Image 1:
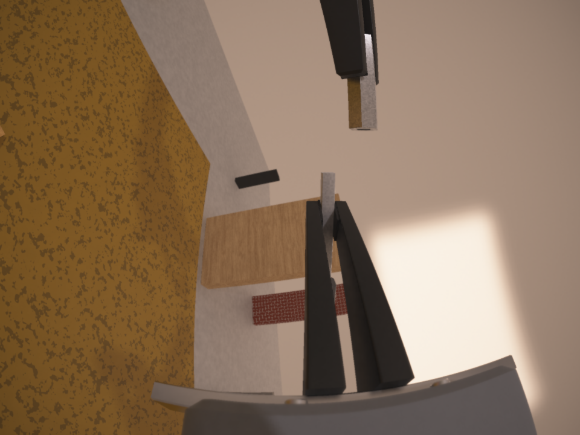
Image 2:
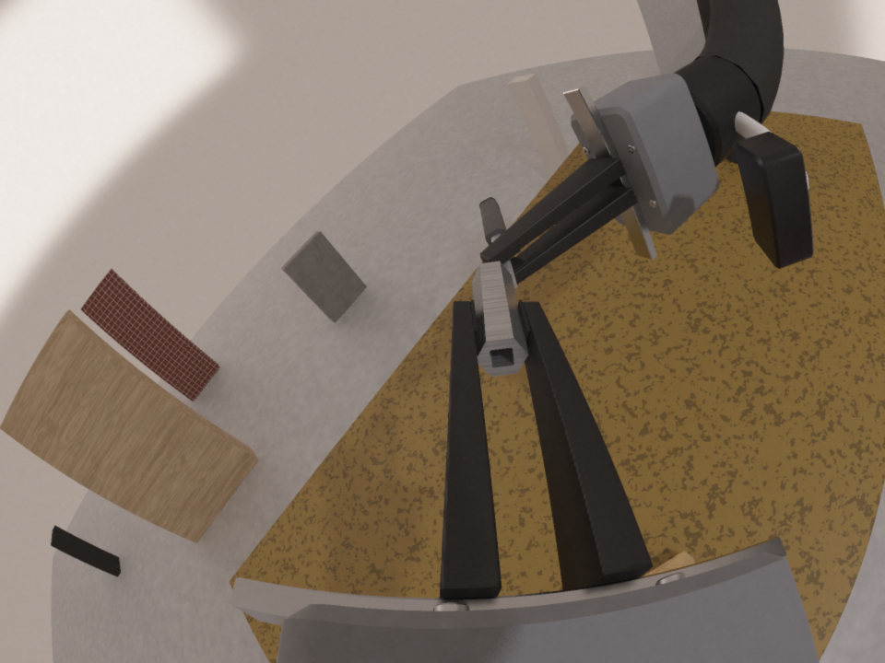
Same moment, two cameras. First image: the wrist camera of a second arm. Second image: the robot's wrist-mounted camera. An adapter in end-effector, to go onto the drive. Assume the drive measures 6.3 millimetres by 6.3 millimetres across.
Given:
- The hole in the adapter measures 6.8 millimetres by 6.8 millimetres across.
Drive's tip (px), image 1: [327, 172]
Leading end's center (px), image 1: [363, 129]
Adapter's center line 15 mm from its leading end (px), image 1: [362, 100]
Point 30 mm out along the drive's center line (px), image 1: [328, 111]
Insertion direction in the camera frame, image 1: [0.00, 0.97, 0.23]
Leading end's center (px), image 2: [491, 277]
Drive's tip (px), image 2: [508, 285]
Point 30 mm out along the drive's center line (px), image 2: [516, 320]
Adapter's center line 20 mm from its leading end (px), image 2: [495, 304]
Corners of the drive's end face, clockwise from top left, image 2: [499, 282], [511, 276], [517, 287], [505, 293]
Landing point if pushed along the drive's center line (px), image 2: [488, 255]
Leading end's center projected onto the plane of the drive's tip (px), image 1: [362, 173]
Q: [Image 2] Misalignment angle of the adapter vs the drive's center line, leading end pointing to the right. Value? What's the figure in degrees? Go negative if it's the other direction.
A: 1
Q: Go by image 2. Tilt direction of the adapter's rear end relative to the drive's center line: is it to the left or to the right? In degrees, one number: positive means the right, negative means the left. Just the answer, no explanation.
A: -1
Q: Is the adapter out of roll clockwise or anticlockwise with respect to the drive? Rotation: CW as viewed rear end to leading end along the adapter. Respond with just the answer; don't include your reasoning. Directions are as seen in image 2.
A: Clockwise
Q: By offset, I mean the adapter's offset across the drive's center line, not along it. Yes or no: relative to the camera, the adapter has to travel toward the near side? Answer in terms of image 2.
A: No
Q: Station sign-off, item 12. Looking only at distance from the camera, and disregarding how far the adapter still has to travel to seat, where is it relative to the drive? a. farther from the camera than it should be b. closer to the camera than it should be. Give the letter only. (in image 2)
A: b
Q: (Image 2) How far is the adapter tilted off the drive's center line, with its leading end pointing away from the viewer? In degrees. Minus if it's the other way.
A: -1
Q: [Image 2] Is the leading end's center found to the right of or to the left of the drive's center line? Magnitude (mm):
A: 6.4 mm left
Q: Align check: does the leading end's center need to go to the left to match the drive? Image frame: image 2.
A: No
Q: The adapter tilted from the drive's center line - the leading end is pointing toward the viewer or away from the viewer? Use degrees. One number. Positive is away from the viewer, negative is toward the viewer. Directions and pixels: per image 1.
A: -1
